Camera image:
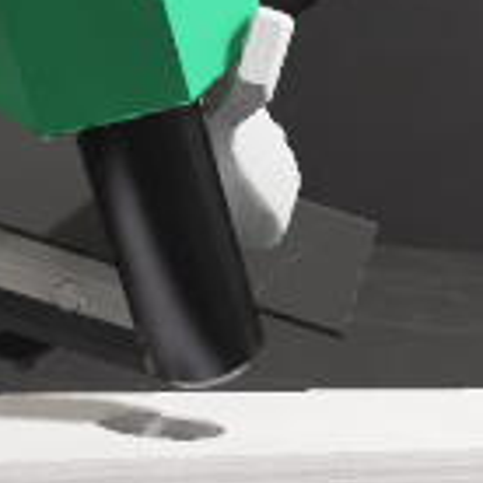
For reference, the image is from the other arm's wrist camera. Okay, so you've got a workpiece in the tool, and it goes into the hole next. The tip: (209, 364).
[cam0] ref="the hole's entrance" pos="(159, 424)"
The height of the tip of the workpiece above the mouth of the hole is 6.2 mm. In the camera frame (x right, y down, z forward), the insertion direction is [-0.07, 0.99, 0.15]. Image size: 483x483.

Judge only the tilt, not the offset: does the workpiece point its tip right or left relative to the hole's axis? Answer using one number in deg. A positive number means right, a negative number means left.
18
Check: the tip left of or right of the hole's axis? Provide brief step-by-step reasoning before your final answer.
Tip at (209, 364), hole at (159, 424)
Gap along the axis ≈ 6.2 mm
Pushed straight in, it lands at (204, 420)
Its miss has a component of 44.8 px right
Scale that way ≈ 9.38 px/mm
Offset = 44.8 / 9.38 = 4.8 mm
=> Right
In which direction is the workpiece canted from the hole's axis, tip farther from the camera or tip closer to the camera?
Farther
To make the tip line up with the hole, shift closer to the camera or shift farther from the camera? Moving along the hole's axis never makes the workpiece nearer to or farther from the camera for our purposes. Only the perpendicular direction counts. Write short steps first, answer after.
Tip at (209, 364), hole at (159, 424)
Gap along the axis ≈ 6.2 mm
Pushed straight in, it lands at (204, 420)
Its miss has a component of 8.1 px farther from the camera
Scale that way ≈ 1.92 px/mm
Offset = 8.1 / 1.92 = 4.2 mm
=> Closer
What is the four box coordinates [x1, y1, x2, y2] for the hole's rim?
[97, 411, 221, 439]
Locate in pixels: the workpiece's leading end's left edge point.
(169, 372)
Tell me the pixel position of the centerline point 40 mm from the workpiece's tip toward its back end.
(109, 25)
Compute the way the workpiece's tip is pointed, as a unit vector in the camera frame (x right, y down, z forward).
[0.29, 0.84, 0.46]
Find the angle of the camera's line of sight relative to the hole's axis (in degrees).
78 deg
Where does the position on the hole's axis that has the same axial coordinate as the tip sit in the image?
(163, 367)
